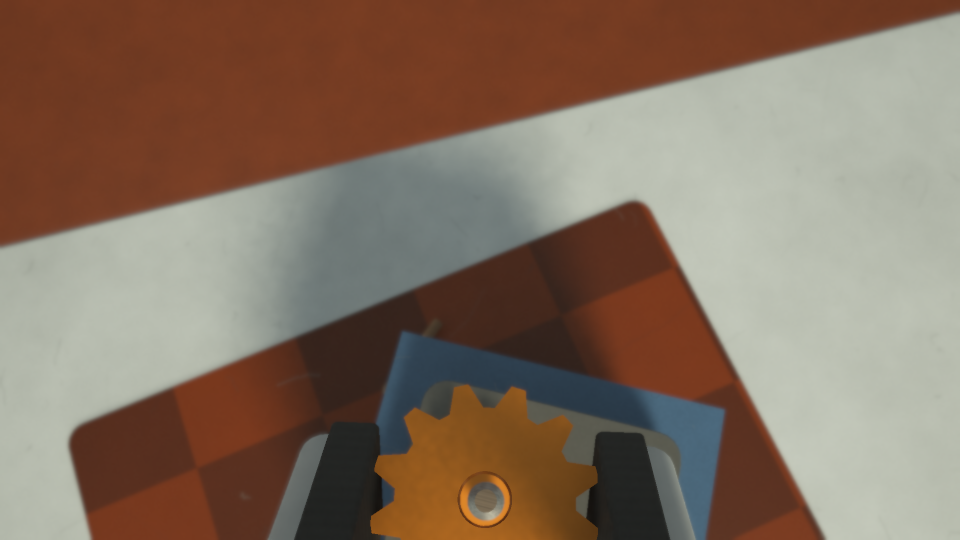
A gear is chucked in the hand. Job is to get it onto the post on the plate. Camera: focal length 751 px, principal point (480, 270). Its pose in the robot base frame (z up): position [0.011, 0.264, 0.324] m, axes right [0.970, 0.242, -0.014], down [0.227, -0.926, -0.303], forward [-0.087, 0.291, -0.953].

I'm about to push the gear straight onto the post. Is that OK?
Yes. It's lined up and straight, so slide it straight on.

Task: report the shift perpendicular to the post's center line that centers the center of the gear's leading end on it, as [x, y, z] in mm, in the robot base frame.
[0.0, 0.0, 0.0]

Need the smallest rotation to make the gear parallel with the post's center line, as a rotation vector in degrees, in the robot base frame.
[0, -1, 0]
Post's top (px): (485, 500)
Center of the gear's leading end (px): (484, 499)
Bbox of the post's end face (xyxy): [474, 489, 496, 512]
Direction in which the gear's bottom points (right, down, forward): [0.01, 0.30, 0.96]
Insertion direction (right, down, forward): [0.01, 0.30, 0.95]

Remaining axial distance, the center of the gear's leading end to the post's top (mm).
Unclear from nearly end-on: about 18 to 32 mm. A side view would help.
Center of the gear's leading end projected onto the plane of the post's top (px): (485, 501)
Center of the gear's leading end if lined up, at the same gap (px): (484, 499)
